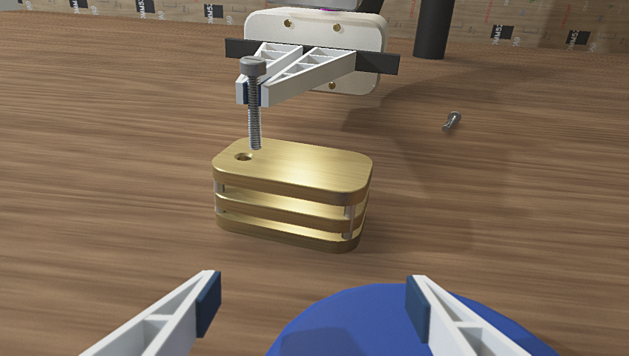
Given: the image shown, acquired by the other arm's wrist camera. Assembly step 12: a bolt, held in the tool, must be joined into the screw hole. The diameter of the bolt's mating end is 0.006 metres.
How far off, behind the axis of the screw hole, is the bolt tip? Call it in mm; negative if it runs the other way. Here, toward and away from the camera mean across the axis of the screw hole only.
-2

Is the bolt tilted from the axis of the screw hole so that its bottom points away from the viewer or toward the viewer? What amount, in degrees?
Away, 5.7 degrees
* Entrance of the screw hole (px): (244, 156)
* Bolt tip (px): (255, 147)
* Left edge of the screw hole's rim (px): (236, 156)
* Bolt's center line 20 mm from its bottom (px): (254, 108)
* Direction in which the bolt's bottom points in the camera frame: [-0.06, 0.84, 0.54]
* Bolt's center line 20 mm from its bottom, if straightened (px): (254, 107)
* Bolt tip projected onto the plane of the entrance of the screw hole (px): (255, 157)
